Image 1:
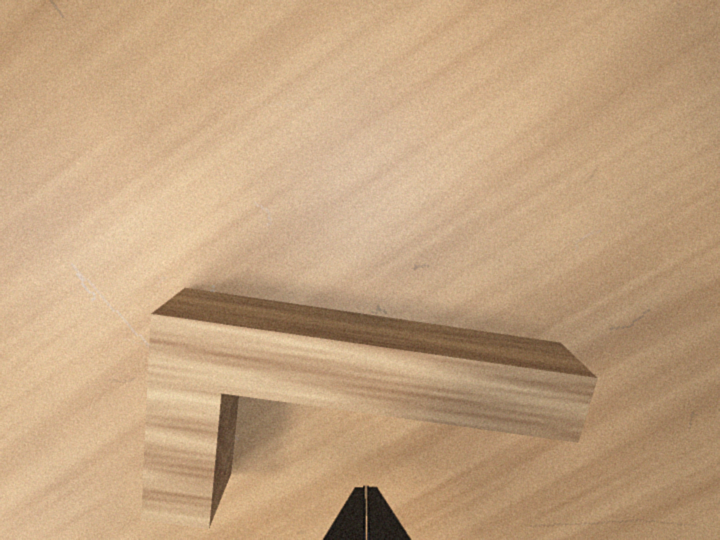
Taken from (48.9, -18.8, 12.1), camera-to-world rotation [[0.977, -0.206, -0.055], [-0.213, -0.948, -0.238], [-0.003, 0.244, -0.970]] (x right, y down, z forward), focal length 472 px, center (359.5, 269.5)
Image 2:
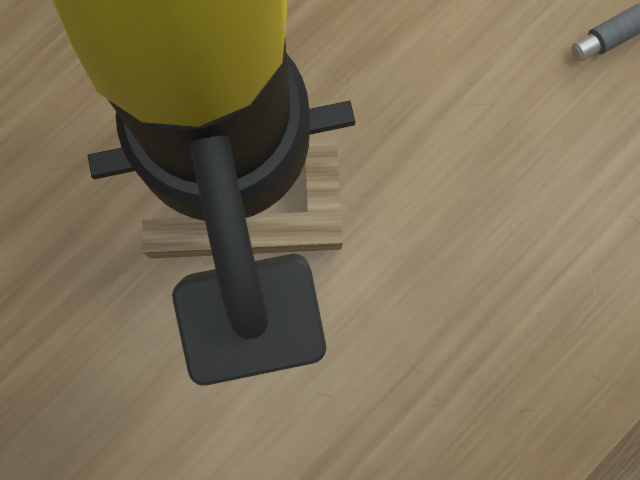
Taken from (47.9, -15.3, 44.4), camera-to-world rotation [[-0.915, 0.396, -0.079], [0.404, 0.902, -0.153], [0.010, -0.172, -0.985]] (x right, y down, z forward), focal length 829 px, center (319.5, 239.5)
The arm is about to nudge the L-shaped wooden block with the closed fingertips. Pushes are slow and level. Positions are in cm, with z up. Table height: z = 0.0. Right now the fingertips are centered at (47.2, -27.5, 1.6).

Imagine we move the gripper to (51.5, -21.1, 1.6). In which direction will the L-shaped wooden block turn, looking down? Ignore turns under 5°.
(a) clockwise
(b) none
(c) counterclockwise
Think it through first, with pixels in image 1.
The push goes from (366, 496) to (492, 228).
In image 1, it goes mostly up.
The center of mass is at (321, 381). Projected to the push's height, it's at (319, 391).
The push's line passes right of the center of mass.
Pushing up, right of the center of mass, turns it counterclockwise.
Answer: c
